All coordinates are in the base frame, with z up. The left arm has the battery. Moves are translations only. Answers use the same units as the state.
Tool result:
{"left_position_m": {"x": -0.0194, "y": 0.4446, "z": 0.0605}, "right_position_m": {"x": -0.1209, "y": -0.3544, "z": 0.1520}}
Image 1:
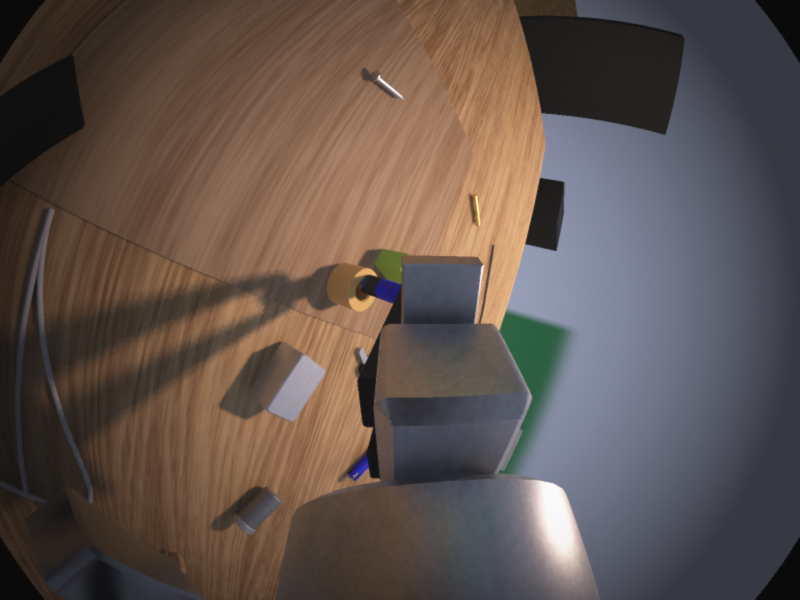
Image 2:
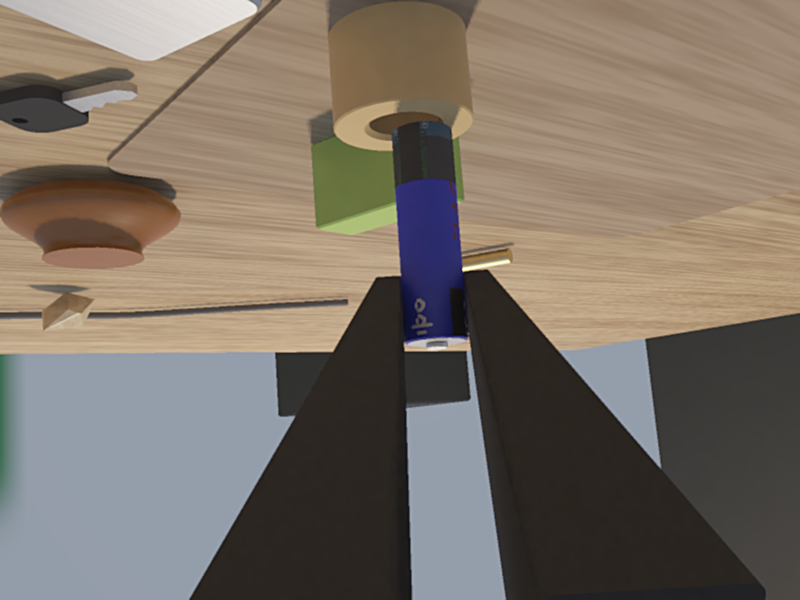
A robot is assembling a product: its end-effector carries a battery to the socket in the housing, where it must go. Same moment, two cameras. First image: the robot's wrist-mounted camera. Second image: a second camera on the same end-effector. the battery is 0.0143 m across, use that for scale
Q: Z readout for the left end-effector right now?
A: 0.0605 m
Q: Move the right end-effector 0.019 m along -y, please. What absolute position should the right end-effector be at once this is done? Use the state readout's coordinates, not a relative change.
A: {"x": -0.1209, "y": -0.3734, "z": 0.1520}
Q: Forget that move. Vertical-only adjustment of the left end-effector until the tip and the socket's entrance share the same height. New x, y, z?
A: {"x": -0.0194, "y": 0.4446, "z": 0.0602}
